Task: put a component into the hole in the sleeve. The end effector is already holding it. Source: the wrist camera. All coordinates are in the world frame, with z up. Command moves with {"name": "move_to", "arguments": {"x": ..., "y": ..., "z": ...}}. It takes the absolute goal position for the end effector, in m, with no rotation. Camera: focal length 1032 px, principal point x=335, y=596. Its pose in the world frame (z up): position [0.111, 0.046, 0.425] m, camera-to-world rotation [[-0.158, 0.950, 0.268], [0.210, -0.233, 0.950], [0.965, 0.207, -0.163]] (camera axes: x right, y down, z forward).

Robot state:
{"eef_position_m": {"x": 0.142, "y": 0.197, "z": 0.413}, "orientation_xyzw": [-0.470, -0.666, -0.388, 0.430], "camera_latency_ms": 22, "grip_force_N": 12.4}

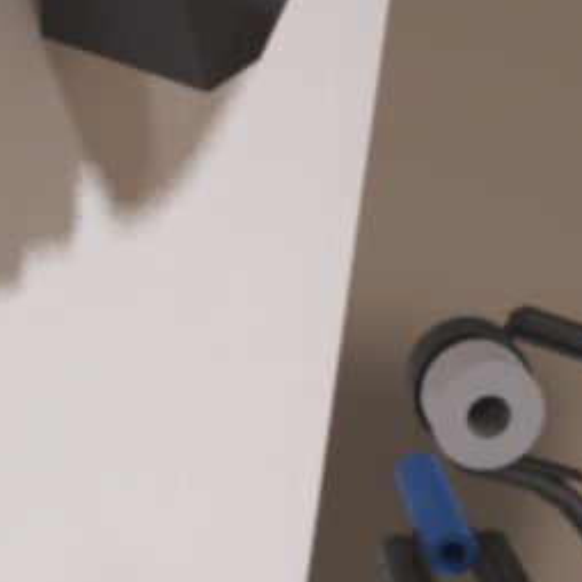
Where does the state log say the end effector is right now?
{"x": 0.142, "y": 0.197, "z": 0.413}
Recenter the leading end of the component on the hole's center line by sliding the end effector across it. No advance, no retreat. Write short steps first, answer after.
Now at {"x": 0.142, "y": 0.197, "z": 0.413}
Move by {"x": -0.010, "y": 0.001, "z": 0.011}
x: 0.142 - 0.010 = 0.132
y: 0.197 + 0.001 = 0.198
z: 0.413 + 0.011 = 0.424
Answer: {"name": "move_to", "arguments": {"x": 0.132, "y": 0.198, "z": 0.424}}
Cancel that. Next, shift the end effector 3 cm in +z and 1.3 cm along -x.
{"name": "move_to", "arguments": {"x": 0.129, "y": 0.197, "z": 0.443}}
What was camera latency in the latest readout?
22 ms
